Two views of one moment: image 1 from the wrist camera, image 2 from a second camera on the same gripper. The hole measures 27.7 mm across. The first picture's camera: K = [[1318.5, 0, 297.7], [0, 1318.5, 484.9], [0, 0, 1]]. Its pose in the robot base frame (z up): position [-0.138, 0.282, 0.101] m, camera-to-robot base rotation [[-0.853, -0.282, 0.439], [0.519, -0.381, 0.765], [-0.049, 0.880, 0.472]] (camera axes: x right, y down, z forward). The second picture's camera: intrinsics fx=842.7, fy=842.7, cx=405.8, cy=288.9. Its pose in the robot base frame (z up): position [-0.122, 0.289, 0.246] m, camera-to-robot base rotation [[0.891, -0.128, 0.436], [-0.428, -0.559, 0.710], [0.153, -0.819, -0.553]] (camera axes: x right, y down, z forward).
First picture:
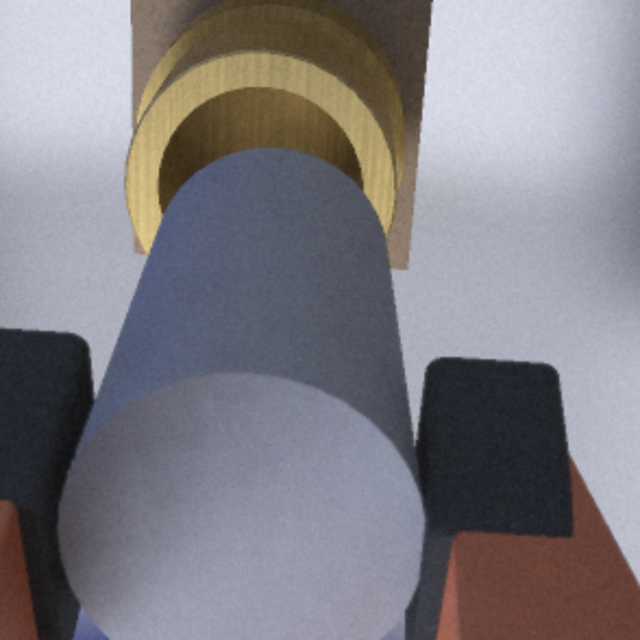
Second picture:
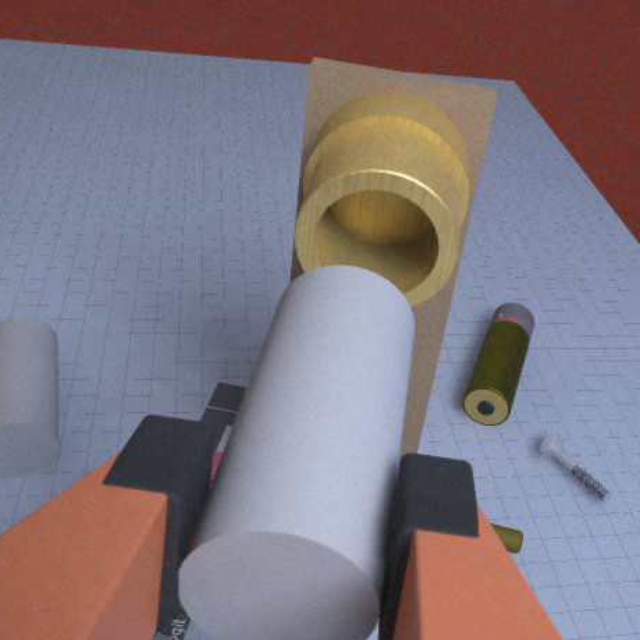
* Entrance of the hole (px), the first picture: (260, 192)
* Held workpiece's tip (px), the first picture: (271, 264)
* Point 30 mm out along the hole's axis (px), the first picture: (243, 264)
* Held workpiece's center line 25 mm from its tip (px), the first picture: (262, 348)
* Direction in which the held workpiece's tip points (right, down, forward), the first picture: [0.02, -0.47, 0.88]
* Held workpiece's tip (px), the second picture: (345, 324)
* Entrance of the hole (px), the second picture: (376, 245)
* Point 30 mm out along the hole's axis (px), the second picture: (362, 325)
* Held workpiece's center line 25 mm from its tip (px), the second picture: (324, 411)
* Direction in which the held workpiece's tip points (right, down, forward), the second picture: [0.08, -0.55, 0.83]
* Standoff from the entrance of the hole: 30.3 mm
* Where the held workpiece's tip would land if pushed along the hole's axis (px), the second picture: (362, 244)
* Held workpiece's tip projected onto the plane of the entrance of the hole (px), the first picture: (283, 192)
